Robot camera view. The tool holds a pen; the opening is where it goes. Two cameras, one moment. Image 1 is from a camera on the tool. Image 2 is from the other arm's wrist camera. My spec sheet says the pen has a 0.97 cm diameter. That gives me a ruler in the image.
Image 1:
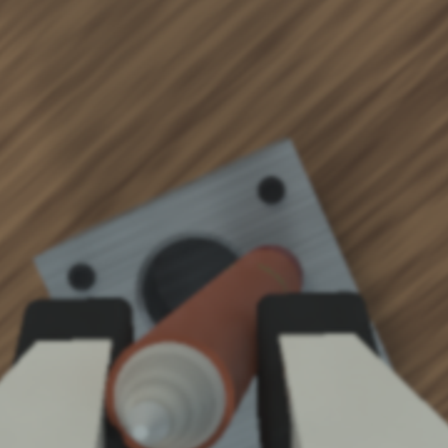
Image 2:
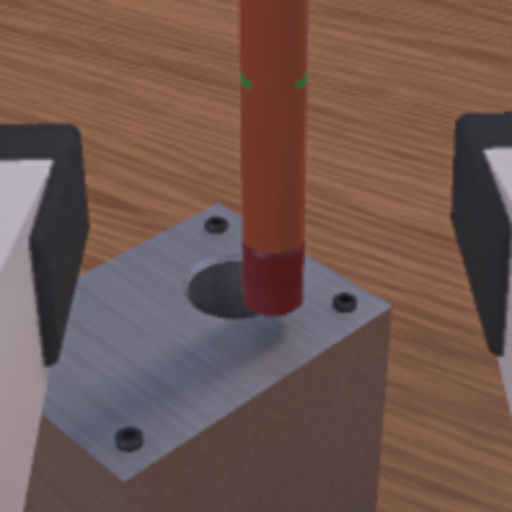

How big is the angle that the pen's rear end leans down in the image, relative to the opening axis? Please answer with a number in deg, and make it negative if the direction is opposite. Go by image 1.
-1

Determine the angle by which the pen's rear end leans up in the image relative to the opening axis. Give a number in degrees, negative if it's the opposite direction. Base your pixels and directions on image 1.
1

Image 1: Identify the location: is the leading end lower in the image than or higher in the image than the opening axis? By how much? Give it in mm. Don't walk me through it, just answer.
Higher, 3 mm

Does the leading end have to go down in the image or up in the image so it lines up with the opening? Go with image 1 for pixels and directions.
Down

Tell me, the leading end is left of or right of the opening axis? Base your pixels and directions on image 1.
Right

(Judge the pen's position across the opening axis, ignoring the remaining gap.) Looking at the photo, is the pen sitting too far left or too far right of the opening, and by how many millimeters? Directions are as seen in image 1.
Too far right, 11 mm

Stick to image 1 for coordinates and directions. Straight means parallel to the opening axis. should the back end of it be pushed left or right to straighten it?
right

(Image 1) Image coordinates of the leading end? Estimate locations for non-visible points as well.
[270, 277]

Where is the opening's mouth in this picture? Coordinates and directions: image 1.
[196, 292]

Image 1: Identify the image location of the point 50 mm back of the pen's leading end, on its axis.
[240, 313]

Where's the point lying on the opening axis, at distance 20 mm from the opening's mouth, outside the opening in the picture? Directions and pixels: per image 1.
[189, 308]

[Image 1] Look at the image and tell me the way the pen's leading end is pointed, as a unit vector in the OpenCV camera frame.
[0.12, -0.17, 0.98]

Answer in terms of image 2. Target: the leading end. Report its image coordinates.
[273, 303]

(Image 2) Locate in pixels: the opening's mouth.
[235, 285]

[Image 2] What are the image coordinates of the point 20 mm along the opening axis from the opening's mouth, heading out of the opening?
[234, 183]

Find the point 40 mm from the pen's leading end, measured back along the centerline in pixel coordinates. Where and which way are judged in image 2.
[273, 71]

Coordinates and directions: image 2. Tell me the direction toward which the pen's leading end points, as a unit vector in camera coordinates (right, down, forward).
[0.00, 0.87, 0.50]

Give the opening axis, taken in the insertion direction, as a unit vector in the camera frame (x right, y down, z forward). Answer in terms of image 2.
[0.00, 0.83, 0.56]

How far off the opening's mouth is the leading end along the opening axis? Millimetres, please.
4 mm

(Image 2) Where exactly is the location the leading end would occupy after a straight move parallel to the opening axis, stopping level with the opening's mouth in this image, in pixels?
[272, 321]

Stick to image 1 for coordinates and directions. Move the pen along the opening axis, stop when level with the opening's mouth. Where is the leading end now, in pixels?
[270, 275]
